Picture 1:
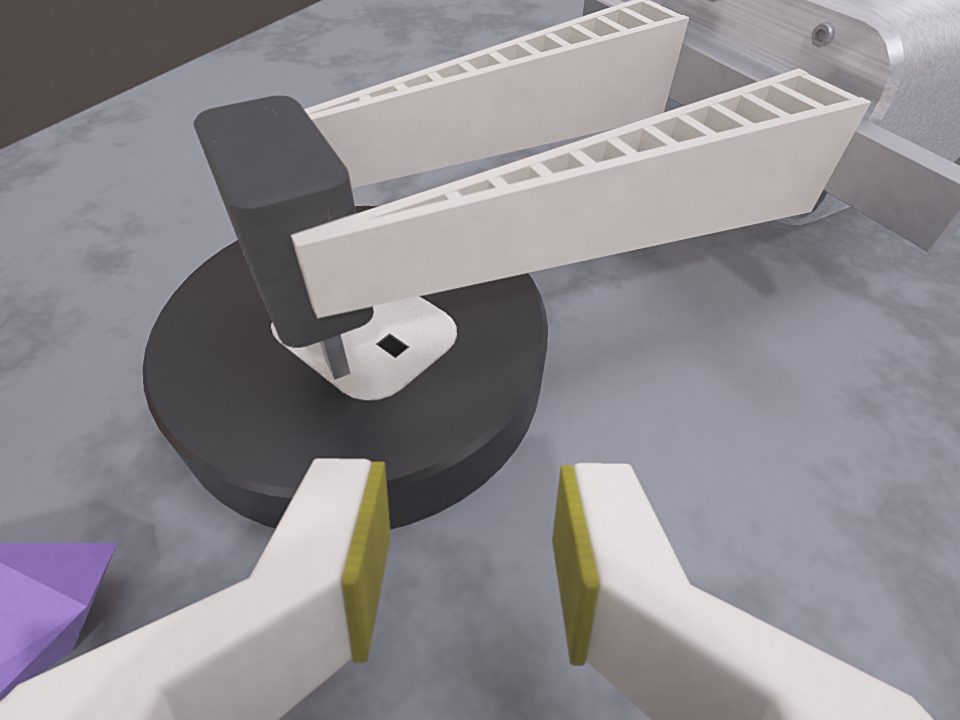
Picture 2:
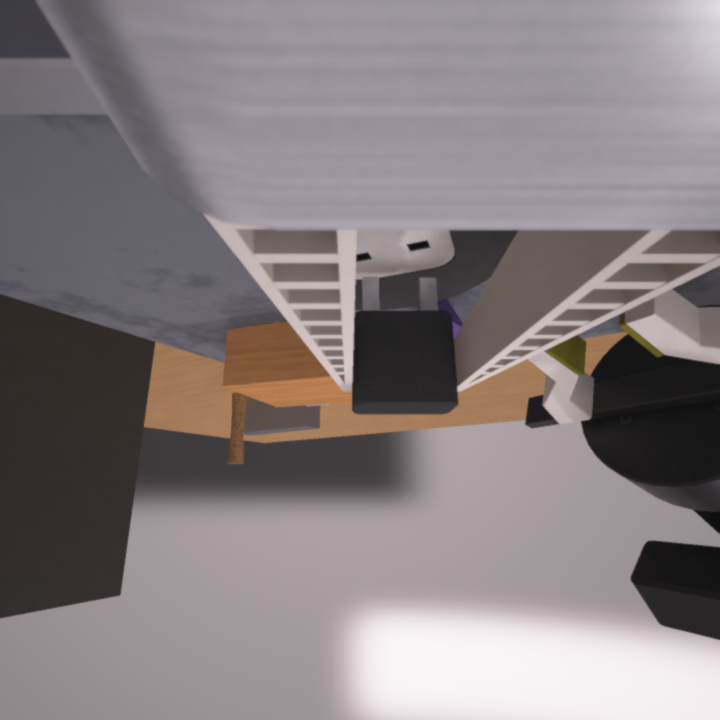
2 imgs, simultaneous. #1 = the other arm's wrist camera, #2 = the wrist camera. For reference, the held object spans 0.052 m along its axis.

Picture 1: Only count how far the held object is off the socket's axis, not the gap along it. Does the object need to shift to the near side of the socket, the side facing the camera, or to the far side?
far
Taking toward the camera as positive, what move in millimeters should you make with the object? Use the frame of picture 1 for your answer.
-6.6 mm
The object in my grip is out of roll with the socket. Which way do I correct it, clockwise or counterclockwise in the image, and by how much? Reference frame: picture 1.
Counterclockwise, by 20.9°.
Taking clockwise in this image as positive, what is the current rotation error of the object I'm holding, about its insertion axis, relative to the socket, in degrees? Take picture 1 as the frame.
+20.9°
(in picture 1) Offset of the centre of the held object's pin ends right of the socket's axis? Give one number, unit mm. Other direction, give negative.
-10.6
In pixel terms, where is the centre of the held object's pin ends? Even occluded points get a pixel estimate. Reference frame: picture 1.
[323, 338]
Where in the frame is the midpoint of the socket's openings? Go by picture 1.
[363, 325]
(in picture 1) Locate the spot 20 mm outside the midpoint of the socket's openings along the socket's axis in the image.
[351, 266]
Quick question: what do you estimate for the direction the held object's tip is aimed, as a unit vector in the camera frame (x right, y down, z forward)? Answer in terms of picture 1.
[-0.01, 0.65, 0.76]
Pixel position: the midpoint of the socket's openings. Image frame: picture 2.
[388, 251]
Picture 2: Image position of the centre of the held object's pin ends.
[398, 279]
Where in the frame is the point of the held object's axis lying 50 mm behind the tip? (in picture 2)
[403, 405]
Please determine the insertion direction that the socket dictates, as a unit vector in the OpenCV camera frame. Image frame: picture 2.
[0.00, -0.96, 0.29]
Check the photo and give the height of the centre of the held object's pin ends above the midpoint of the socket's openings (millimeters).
5.0 mm
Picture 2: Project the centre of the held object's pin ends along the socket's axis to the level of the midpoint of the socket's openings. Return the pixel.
[398, 267]
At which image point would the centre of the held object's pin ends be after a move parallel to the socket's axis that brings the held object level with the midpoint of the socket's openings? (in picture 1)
[327, 352]
